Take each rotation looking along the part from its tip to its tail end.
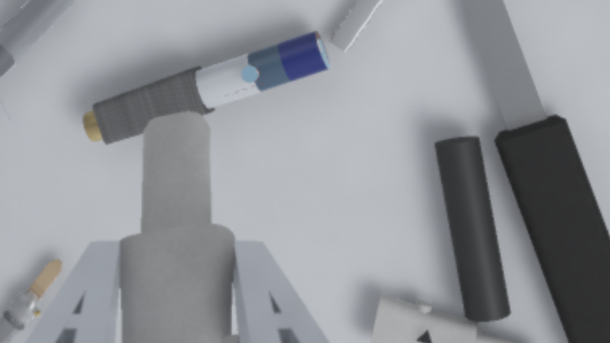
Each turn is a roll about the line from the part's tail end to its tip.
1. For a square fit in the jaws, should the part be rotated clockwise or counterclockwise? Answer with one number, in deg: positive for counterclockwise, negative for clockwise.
21
